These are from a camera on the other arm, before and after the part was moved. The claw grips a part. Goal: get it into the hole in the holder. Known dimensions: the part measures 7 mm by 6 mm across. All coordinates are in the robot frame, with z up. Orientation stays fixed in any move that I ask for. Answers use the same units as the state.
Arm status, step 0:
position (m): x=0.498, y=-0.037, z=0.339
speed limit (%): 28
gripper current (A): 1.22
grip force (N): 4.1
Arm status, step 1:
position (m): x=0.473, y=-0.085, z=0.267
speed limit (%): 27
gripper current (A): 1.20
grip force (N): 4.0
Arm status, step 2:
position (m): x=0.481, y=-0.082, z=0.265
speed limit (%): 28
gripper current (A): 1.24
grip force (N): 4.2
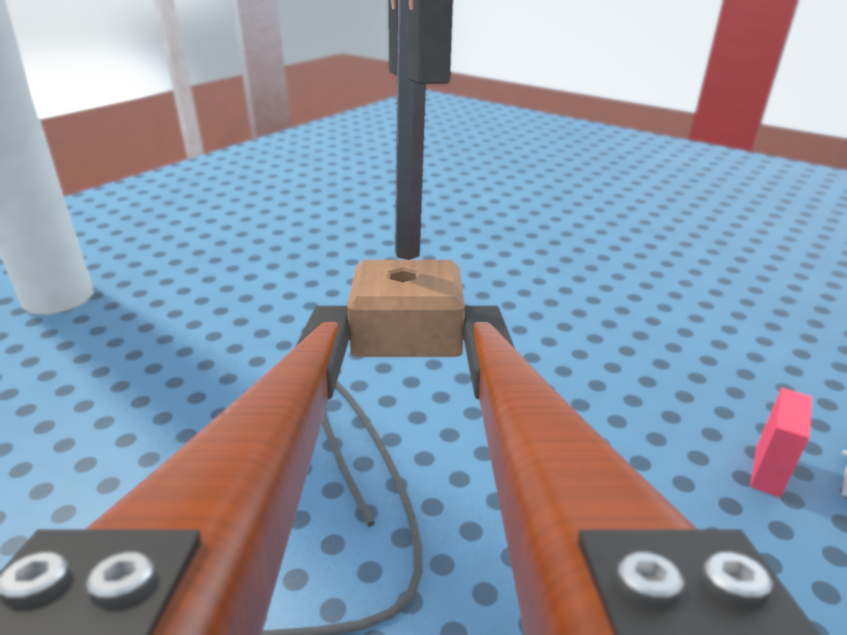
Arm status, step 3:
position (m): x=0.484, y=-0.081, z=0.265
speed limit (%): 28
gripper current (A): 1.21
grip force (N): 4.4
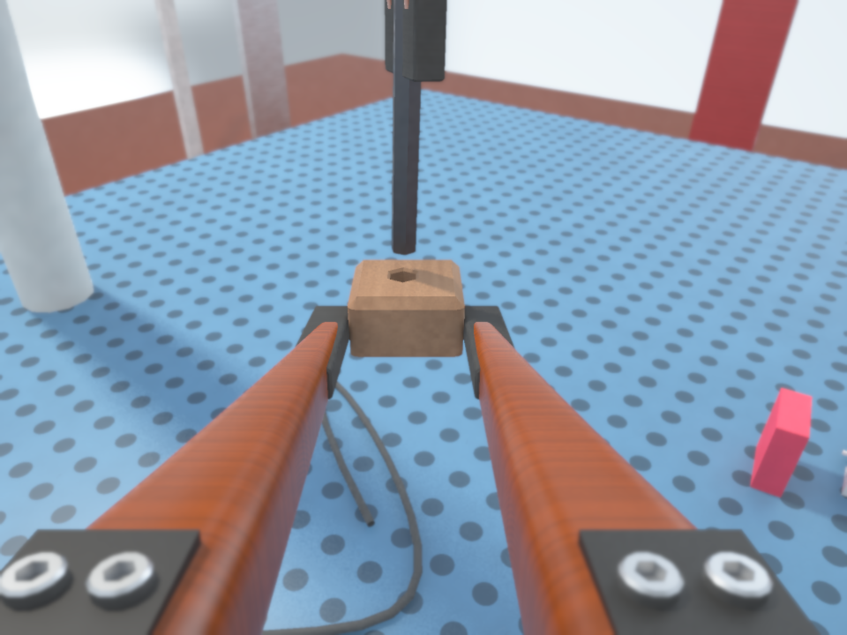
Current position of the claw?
x=0.484, y=-0.081, z=0.265

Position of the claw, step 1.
x=0.473, y=-0.085, z=0.267

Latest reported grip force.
4.4 N
